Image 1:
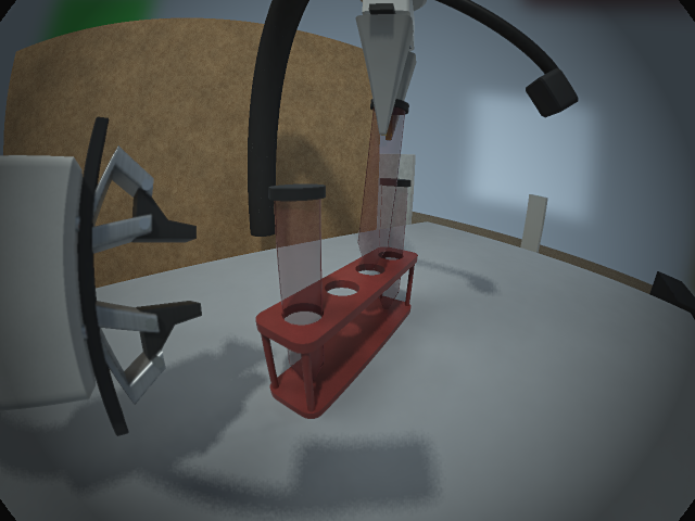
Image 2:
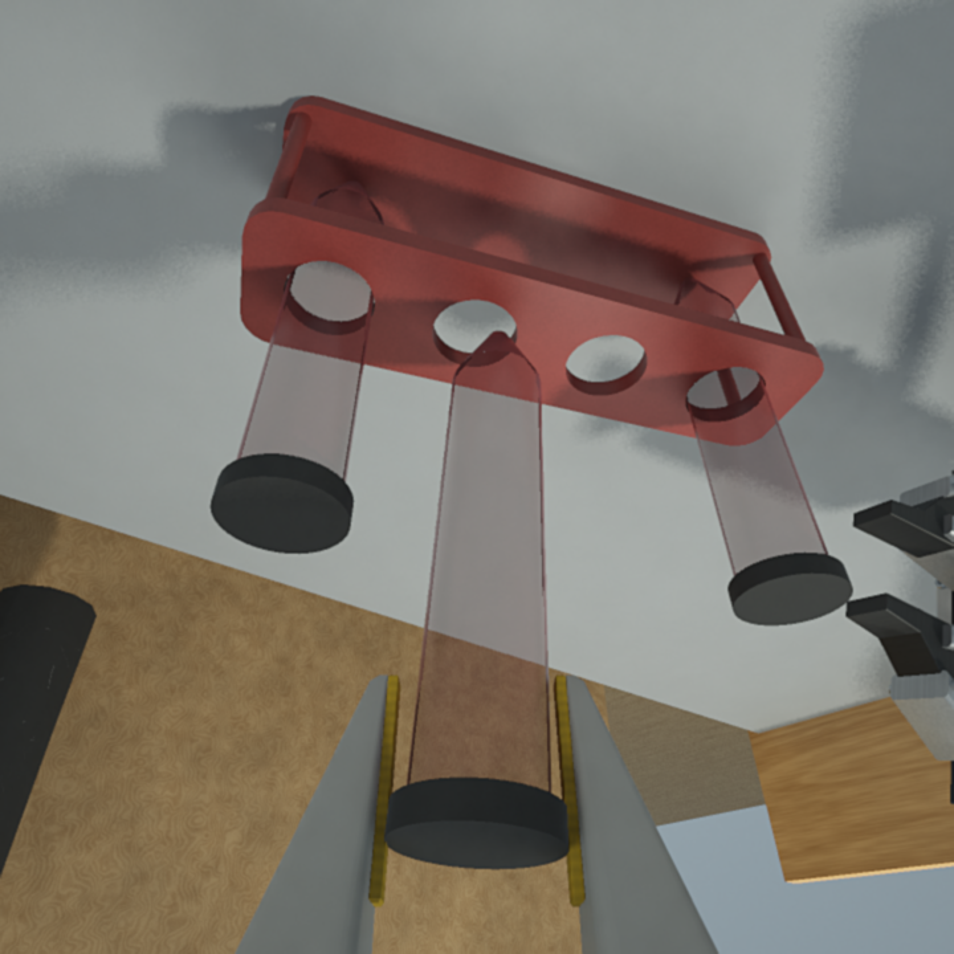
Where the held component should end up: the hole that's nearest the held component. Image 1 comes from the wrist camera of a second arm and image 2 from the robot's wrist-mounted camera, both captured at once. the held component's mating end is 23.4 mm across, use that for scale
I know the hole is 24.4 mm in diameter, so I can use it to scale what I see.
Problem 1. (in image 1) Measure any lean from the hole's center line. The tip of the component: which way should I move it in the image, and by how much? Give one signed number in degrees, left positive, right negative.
-4.8°
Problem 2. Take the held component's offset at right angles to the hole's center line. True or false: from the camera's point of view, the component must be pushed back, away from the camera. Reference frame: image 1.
True
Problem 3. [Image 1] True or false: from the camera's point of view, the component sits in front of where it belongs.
True
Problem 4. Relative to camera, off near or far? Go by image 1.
Near
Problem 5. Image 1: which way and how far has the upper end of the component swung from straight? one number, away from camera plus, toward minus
+2.0°
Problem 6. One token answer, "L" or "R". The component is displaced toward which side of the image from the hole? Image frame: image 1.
L
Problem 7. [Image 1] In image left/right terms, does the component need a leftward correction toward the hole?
No
